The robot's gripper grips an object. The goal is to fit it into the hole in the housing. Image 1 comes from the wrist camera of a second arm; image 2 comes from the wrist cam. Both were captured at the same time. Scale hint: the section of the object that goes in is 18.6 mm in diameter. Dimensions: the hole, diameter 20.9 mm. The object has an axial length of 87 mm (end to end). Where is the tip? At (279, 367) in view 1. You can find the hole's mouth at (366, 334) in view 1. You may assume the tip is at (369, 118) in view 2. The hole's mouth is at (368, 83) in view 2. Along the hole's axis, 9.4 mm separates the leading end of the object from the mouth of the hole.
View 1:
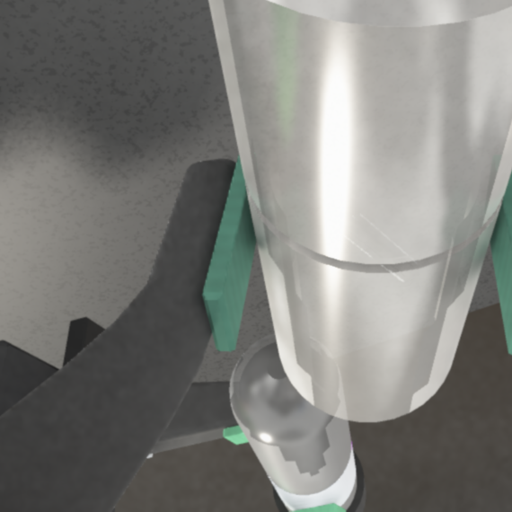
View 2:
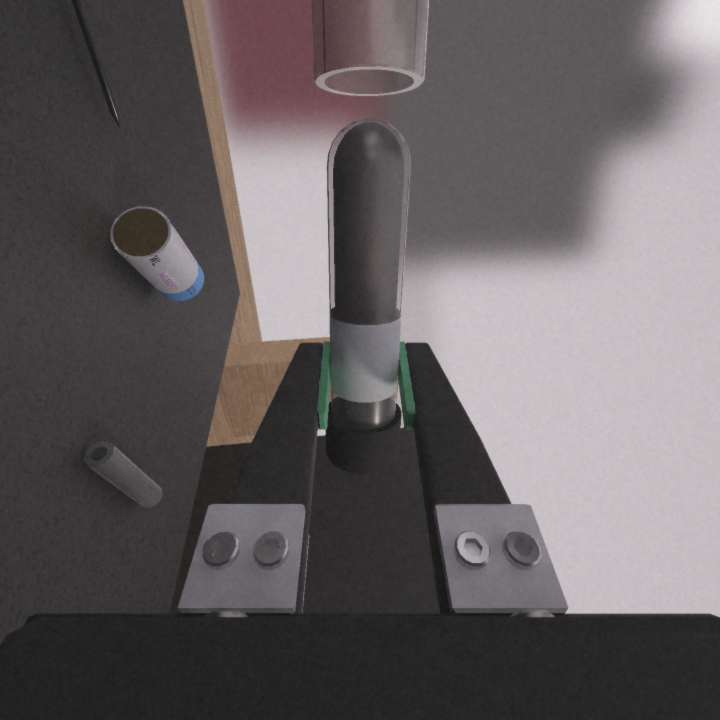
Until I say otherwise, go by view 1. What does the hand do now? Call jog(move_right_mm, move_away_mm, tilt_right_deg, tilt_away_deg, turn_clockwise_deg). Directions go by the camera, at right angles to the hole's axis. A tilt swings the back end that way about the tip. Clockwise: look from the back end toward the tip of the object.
jog(13.5, -0.2, -3, 0, 0)
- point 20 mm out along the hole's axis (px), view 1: (364, 385)
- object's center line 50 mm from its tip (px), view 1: (309, 456)
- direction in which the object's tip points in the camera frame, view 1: [-0.02, -0.60, -0.80]
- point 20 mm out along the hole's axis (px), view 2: (367, 177)
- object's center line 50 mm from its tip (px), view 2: (364, 337)
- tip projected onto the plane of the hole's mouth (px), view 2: (370, 64)
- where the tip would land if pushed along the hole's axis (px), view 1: (273, 342)
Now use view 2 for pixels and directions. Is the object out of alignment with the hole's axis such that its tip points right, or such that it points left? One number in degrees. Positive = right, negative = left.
1
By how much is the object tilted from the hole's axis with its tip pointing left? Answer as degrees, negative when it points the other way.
-1
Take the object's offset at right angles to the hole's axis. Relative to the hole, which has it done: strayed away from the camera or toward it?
toward
